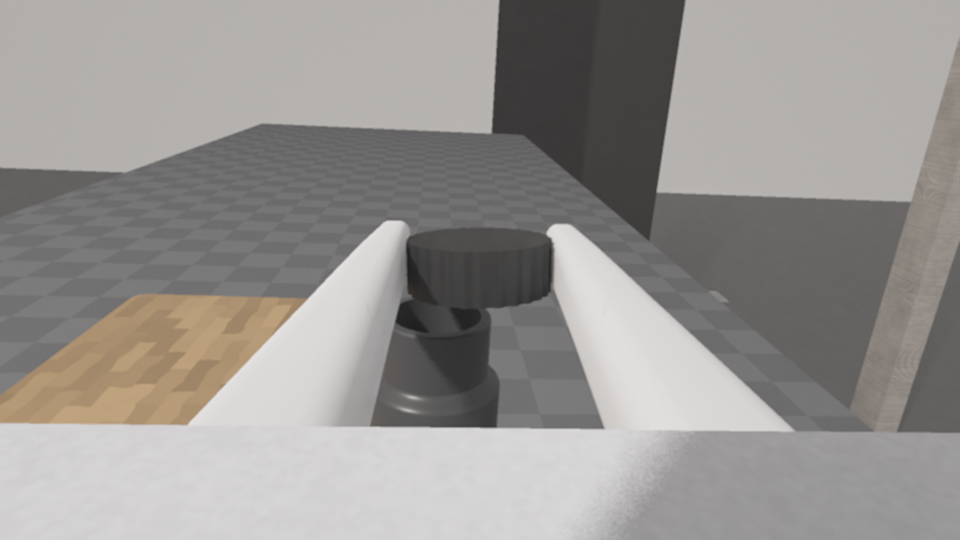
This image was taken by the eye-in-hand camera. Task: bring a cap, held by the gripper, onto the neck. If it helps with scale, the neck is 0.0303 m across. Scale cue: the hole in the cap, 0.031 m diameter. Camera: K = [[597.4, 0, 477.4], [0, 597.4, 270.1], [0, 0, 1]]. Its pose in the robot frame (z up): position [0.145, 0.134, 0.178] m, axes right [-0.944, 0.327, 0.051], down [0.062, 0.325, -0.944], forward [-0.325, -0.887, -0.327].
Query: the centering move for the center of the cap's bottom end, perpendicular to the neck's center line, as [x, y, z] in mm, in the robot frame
[5.7, -16.9, 0.0]
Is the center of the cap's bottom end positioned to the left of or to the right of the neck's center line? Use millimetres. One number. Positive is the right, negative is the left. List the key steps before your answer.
Leading end at (479, 288), neck at (436, 314)
Gap along the axis ≈ 13.3 mm
Pushed straight on, it lands at (476, 338)
Its miss has a component of 40.9 px to the right
Scale that way ≈ 3.81 px/mm
Offset = 40.9 / 3.81 = 10.7 mm
Answer: 10.7
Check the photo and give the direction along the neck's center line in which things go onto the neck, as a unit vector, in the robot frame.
[0.00, 0.00, -1.00]
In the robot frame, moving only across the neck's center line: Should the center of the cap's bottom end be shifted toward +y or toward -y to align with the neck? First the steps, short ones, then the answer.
Move to the right ≈ -10.7 mm, along [-0.95, 0.31, 0.00]
Move away from the viewer ≈ 14.3 mm, along [-0.31, -0.95, 0.00]
y: -10.7 × 0.31 + 14.3 × -0.95 = -16.9 mm
Answer: -y
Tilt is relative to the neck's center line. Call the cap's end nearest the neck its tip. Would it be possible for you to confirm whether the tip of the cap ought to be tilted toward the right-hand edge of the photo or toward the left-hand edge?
It ought to be tilted toward the left-hand edge.
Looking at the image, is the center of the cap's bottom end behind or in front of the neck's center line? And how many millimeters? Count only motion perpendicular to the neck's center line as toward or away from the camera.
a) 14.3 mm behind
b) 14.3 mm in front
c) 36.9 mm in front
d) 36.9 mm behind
b
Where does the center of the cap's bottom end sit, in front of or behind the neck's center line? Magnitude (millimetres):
14.3 mm in front
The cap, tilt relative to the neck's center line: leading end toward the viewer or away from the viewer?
toward
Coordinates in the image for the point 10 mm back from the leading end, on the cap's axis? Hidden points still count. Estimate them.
(478, 248)
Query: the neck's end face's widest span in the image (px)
106
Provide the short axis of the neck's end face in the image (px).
42
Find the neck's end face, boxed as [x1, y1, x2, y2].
[383, 294, 489, 337]
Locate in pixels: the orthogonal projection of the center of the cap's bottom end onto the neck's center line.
(437, 267)
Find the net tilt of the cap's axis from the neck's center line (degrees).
7
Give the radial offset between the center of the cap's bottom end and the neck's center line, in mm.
17.9
